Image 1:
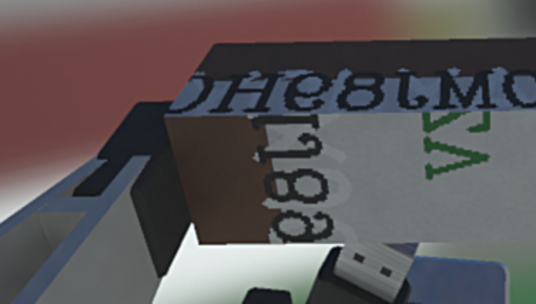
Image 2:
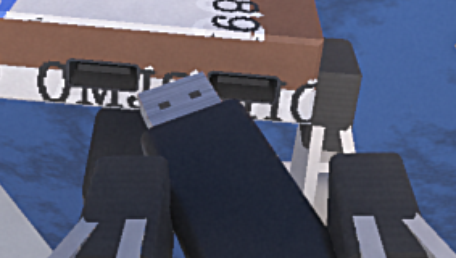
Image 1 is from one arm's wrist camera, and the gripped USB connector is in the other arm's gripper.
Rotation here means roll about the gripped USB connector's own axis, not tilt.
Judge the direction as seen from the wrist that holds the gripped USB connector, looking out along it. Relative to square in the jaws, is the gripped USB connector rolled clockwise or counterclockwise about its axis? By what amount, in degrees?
Counterclockwise, 7°

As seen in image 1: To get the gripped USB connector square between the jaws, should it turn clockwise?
No

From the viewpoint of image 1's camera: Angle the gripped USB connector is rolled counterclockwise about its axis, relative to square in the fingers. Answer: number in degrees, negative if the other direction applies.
-7
